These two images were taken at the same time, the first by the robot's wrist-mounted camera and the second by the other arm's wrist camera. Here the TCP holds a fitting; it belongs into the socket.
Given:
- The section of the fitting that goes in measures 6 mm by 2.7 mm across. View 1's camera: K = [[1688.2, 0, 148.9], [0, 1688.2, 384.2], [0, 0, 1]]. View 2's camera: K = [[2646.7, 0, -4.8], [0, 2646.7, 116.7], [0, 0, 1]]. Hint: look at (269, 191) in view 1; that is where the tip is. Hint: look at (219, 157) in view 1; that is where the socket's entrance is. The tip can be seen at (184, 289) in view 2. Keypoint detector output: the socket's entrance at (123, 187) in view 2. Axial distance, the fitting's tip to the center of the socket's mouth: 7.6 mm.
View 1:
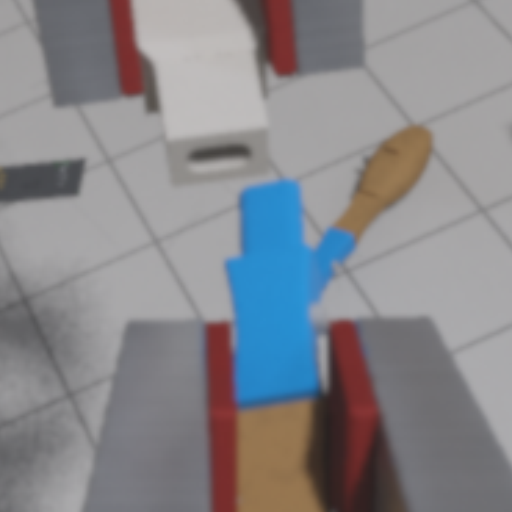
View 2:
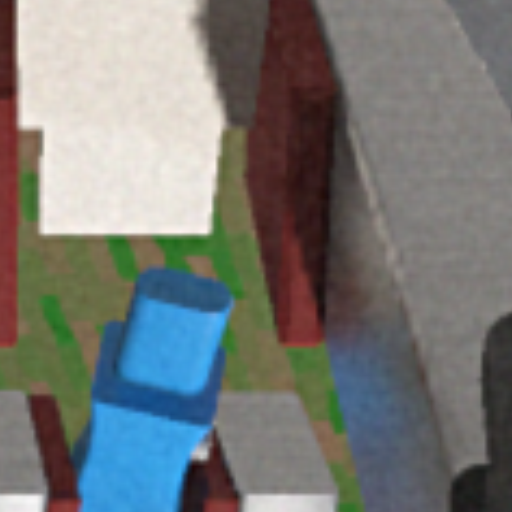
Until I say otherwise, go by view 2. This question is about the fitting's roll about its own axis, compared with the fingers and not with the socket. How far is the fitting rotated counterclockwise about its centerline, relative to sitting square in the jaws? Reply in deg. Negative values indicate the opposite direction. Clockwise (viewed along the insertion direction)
+15.1
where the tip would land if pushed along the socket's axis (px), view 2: (192, 219)
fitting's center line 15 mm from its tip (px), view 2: (147, 411)
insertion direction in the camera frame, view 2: [0.00, -0.60, -0.80]
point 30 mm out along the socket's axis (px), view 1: (261, 400)
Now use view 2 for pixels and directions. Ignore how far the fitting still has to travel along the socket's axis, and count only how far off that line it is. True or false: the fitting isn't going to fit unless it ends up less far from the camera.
False
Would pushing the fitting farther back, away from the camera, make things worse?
No
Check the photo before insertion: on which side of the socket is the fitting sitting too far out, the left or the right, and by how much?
The right, 4.2 mm
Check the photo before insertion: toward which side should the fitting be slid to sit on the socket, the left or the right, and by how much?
The left, 4.2 mm
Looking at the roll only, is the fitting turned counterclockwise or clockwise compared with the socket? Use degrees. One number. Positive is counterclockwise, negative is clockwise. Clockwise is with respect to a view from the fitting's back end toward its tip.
+11.8
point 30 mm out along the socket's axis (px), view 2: (106, 442)
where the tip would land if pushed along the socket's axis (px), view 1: (258, 135)
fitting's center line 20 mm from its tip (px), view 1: (278, 361)
